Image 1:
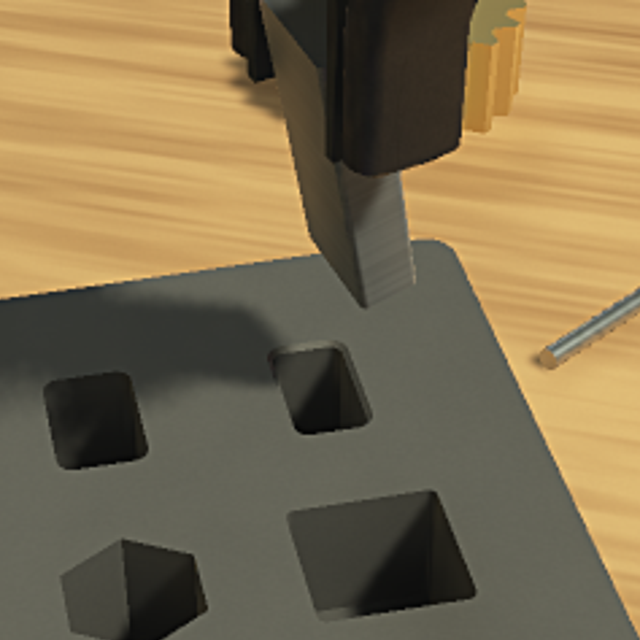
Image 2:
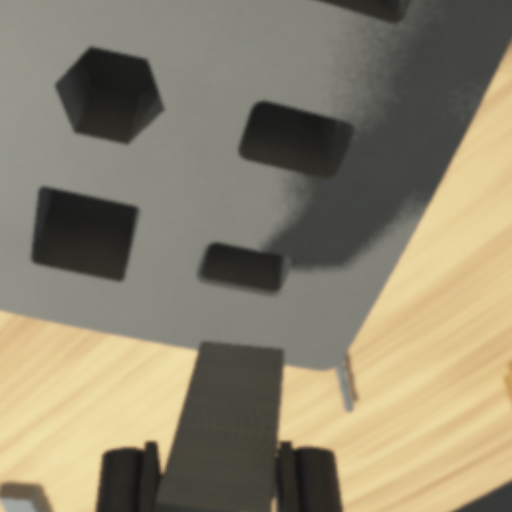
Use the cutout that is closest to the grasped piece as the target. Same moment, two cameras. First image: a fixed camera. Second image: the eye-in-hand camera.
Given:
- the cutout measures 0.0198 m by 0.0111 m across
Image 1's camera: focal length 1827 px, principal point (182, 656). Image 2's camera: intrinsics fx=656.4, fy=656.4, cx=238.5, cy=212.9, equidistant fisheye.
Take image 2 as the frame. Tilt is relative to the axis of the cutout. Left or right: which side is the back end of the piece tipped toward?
Left

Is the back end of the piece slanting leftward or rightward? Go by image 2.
It slants leftward.

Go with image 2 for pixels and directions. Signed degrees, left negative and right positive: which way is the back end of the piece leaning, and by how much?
-6.8°

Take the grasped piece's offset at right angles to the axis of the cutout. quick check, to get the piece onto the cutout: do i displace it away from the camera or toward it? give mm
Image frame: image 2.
toward the camera, 5.7 mm

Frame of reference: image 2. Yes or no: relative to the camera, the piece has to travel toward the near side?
Yes

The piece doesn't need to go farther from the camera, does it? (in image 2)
No, it doesn't.

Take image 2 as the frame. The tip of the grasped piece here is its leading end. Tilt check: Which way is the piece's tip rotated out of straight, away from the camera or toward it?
The tip is rotated 14.3° away from the camera.

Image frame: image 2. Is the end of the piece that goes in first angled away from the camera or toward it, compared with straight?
away

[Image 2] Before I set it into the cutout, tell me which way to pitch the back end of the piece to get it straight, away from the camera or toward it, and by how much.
Away from the camera by 14.3°

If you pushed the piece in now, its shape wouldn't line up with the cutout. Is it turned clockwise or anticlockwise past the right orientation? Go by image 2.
It's turned anticlockwise past it.

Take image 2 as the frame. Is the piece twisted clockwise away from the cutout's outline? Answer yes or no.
No

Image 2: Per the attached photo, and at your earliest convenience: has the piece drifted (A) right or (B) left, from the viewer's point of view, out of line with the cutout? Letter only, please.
B

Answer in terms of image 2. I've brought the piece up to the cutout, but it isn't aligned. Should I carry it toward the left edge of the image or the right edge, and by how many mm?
The right edge, 1.9 mm

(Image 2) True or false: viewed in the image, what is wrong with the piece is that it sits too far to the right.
False
